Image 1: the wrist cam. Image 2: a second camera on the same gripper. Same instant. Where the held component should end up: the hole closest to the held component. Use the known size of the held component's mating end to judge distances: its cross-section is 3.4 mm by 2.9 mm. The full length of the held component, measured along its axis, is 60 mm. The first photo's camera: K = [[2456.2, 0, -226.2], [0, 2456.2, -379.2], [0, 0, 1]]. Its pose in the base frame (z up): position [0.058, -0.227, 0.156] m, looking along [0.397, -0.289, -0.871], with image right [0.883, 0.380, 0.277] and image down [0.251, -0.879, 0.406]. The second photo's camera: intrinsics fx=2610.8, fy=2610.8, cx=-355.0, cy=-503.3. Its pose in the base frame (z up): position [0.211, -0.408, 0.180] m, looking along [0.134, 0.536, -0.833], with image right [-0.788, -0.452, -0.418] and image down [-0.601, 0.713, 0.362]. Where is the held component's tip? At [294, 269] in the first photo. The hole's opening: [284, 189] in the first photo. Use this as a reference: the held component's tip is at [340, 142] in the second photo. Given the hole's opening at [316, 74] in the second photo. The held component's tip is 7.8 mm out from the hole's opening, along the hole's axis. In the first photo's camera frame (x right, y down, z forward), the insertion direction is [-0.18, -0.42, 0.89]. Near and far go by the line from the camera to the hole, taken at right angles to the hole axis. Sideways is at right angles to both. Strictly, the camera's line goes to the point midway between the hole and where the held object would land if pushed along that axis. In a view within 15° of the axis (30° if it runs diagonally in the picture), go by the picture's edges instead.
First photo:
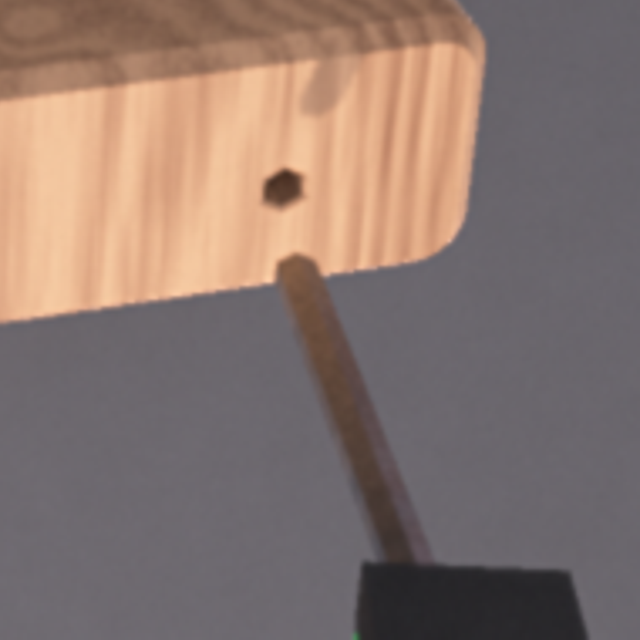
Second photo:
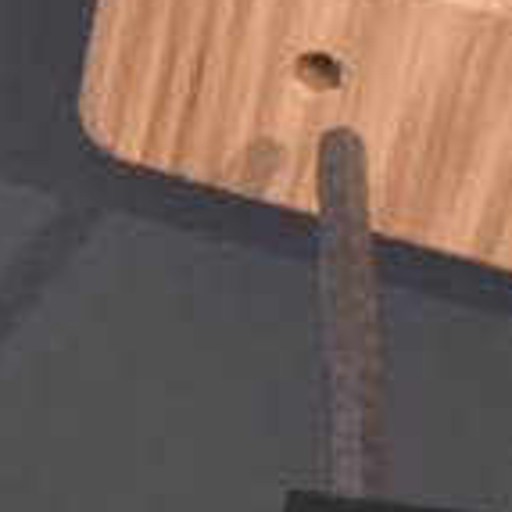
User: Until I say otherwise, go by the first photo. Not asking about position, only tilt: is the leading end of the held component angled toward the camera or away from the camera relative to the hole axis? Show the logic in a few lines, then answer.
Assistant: Leading end at [294, 269]
20 mm back along its center line: [368, 464]
If it were straight, that would be at [409, 471]
The difference has a component of 23.4 px toward the camera
At about 10.87 px/mm, that's 23.4 / 10.87 = 2.2 mm
Its tail end leans asin(2.2 / 20) = 6° that way, so its leading end points away from the camera
Final answer: away
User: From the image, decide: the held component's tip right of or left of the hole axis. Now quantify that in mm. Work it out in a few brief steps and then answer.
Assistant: Leading end at [294, 269], hole at [284, 189]
Gap along the axis ≈ 7.8 mm
Pushed straight in, it lands at [255, 201]
Its miss has a component of 31.1 px left
Scale that way ≈ 13.43 px/mm
Offset = 31.1 / 13.43 = 2.3 mm
Final answer: left, 2.3 mm
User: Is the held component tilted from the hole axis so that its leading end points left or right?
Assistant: right
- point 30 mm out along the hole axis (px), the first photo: [458, 482]
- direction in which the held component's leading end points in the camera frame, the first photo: [-0.04, -0.38, 0.92]
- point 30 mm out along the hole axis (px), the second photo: [263, 364]
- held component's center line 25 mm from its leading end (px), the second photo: [354, 429]
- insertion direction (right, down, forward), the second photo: [0.33, -0.38, 0.86]
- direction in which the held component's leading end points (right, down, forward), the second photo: [0.20, -0.45, 0.87]
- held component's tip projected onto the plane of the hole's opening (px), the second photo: [351, 75]
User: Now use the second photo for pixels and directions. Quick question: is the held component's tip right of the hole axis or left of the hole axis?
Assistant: right
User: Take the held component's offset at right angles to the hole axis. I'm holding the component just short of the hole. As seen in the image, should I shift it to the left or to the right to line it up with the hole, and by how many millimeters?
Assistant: To the left, 2.3 mm
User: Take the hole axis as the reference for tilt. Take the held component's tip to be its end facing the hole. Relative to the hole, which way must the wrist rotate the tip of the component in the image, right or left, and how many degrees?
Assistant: Right, 8 degrees
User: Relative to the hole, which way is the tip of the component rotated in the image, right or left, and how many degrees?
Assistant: Left, 8 degrees
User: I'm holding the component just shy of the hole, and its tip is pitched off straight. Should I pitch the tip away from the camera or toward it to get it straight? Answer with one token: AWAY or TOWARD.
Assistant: AWAY
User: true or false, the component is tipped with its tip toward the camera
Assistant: true
